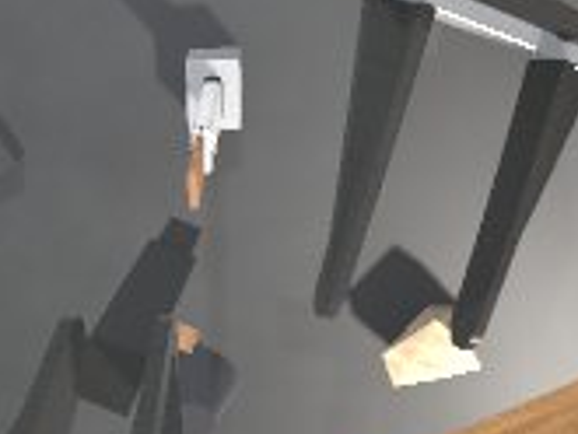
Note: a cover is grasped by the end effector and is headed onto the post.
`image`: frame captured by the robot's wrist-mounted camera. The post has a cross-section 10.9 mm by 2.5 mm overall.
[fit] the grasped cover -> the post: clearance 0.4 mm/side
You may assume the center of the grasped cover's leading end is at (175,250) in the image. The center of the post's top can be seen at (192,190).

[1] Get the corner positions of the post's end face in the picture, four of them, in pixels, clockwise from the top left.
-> (187,172), (196,172), (198,208), (189,208)
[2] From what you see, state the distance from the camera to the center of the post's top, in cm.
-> 22.2 cm
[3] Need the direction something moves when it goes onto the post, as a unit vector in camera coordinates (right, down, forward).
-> [0.00, -0.50, 0.87]
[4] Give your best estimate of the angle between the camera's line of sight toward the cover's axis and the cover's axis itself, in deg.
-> 26
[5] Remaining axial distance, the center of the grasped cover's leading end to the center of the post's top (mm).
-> 24 mm
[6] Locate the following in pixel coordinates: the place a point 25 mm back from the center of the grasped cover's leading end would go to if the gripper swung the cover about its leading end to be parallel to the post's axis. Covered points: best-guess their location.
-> (163,306)
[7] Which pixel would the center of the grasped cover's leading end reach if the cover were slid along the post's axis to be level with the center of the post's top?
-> (185,206)
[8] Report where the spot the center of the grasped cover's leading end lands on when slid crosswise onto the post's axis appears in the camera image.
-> (183,233)
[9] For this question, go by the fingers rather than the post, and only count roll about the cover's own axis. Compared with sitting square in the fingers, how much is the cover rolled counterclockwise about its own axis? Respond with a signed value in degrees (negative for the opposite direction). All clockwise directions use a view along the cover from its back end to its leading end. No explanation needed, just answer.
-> -23
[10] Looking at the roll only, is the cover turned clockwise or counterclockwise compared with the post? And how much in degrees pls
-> 22 degrees clockwise
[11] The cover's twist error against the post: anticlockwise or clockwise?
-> The twist error is clockwise.
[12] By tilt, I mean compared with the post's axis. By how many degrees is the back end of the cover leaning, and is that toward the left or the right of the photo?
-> 7°, toward the left.
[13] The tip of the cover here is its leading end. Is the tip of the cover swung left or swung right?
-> It's swung right.
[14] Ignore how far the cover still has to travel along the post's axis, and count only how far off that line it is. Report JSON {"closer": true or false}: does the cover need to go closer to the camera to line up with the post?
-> {"closer": true}
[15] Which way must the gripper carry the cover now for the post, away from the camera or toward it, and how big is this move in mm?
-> Toward the camera, 5 mm.
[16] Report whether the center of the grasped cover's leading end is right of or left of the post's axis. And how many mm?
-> 1 mm left
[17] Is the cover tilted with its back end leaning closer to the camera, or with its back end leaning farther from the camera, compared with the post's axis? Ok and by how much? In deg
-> 6 degrees closer
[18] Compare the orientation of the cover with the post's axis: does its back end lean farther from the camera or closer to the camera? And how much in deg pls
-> 6 degrees closer
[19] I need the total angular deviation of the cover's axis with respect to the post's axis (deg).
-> 9
